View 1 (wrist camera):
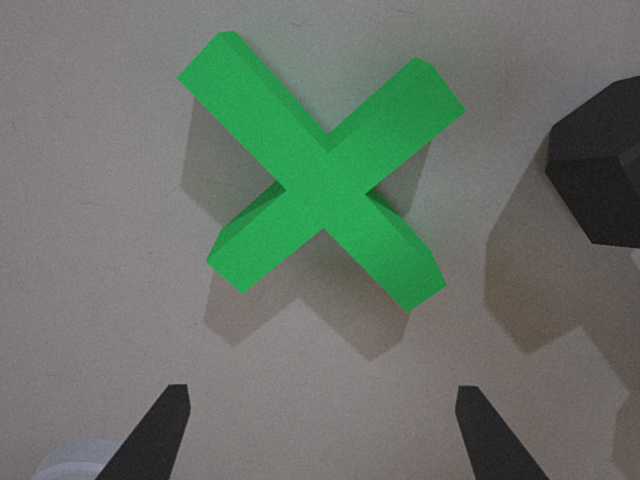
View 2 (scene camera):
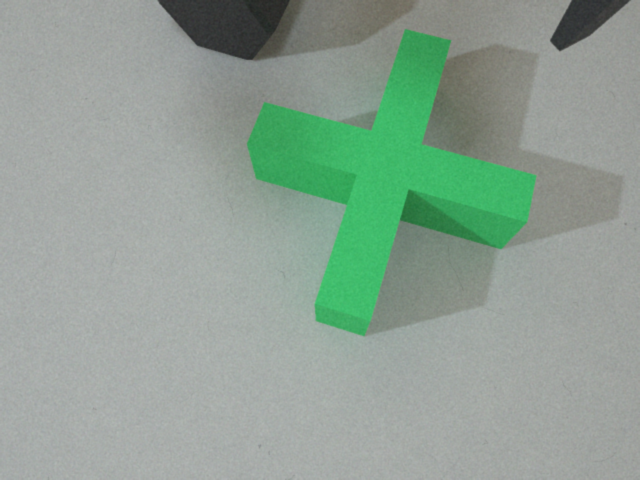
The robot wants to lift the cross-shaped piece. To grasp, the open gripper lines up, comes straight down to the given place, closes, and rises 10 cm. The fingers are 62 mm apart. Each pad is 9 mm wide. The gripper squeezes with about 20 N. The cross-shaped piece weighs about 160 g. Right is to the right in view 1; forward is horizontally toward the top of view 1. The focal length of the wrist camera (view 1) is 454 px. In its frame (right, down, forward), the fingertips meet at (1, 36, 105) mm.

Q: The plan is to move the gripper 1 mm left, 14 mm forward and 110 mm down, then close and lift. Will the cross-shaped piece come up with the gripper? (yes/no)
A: yes

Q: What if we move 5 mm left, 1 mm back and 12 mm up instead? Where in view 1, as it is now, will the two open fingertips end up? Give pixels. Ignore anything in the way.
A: (149, 441) and (446, 443)

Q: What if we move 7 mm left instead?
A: (159, 396) and (426, 398)

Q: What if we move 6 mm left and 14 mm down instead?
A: (181, 356) and (420, 357)

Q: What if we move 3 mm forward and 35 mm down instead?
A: (219, 300) and (426, 301)

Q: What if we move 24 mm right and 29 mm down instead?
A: (297, 320) and (511, 321)
